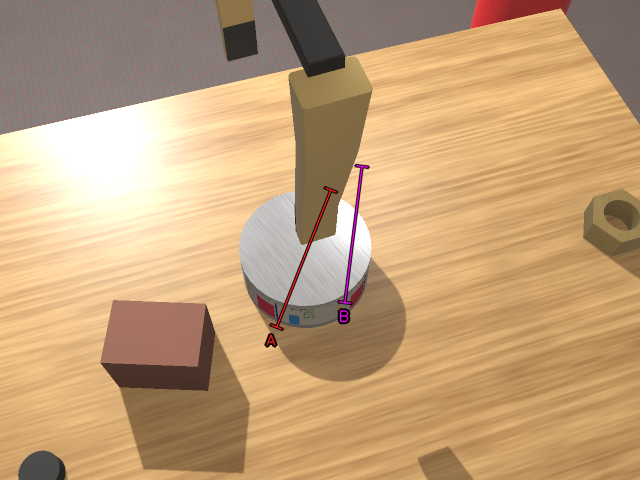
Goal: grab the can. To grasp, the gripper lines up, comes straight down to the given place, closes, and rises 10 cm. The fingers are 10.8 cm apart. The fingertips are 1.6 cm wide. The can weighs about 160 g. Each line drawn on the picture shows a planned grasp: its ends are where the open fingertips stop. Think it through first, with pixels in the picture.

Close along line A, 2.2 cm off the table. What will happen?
Open fingertips: (276, 327) and (330, 190)
Way in: clear.
The fingers overlap it by 1.3 cm from their tips.
Width at the pads: 8.4 cm
Once gripped, the pads press on it head-on.
Weight: about 160 g
Center of mass: (305, 258), 0.0 cm horizontally from the middle of where it's gripped
The pads can hold that.
Answer: It's held firmly, and lifts cleanly.
